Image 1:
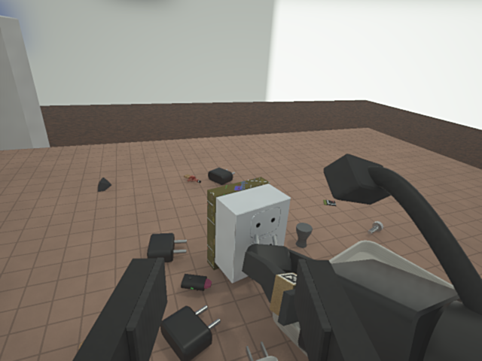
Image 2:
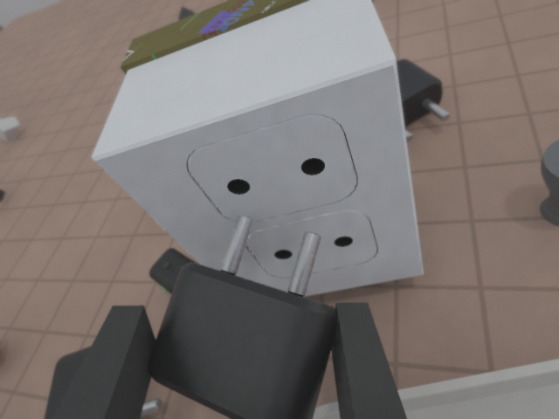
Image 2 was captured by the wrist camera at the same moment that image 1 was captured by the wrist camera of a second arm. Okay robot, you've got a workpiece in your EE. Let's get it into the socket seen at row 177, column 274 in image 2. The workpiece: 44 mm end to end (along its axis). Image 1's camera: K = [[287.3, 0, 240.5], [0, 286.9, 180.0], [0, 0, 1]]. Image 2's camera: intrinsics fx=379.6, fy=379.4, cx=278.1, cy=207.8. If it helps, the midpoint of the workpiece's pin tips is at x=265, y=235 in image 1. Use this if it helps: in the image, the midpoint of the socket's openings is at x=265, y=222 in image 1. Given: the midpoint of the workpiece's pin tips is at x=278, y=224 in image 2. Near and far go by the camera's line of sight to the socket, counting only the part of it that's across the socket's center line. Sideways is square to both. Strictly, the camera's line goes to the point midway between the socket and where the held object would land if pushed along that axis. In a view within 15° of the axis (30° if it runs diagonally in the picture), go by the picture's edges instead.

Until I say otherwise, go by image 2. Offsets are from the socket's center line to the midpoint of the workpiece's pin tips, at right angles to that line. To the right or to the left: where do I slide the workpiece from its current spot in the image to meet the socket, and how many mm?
To the left, 0.6 mm
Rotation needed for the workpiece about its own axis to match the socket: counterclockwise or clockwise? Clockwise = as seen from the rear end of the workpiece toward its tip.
Counterclockwise
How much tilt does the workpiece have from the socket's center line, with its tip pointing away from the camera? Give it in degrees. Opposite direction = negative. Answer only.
-28
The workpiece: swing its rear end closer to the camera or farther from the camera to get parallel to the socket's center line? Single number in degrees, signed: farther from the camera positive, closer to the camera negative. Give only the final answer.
-28
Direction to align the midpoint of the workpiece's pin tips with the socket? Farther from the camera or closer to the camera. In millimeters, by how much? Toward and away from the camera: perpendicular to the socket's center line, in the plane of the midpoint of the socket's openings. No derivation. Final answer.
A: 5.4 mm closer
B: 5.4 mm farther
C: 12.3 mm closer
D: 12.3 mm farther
C
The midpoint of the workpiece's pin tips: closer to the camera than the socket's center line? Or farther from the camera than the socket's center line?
Farther
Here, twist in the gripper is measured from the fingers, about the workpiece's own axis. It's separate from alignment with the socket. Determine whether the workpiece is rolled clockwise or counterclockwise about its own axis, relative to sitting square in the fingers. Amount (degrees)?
19 deg counterclockwise
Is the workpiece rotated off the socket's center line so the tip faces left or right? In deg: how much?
19 deg right
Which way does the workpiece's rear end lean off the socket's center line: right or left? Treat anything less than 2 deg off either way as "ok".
Left
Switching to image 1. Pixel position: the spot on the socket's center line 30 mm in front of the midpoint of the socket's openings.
x=285, y=238
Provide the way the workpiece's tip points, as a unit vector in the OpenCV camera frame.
[-0.07, -0.70, 0.71]
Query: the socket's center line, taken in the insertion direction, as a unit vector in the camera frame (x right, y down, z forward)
[-0.55, -0.39, 0.74]
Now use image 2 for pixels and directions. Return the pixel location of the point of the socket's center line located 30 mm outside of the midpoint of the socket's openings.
x=277, y=291
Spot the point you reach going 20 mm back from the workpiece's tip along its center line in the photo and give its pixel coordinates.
x=254, y=301
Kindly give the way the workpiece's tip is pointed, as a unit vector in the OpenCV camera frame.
[0.29, -0.94, 0.18]
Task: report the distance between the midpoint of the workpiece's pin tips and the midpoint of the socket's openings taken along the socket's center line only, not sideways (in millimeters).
5.1
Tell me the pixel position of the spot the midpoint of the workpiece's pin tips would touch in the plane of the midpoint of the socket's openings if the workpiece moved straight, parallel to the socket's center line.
x=278, y=209
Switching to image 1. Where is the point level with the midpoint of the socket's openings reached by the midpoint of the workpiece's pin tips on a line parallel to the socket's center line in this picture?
x=262, y=233
